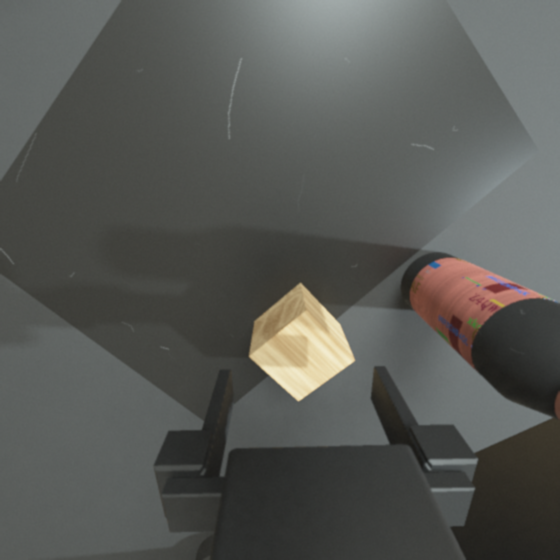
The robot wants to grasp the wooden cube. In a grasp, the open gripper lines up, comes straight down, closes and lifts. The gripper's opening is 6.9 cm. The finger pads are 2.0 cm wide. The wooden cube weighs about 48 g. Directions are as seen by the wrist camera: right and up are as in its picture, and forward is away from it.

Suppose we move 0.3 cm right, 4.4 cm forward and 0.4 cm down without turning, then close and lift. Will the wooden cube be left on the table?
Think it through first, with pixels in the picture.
Open fingertips: [248, 366] and [355, 363]
Their height above the table: 2.6 cm
Way in: clear.
The fingers overlap it by 1.8 cm from their tips.
They meet a corner or a slope.
That's too steep for friction to hold.
Answer: Yes.
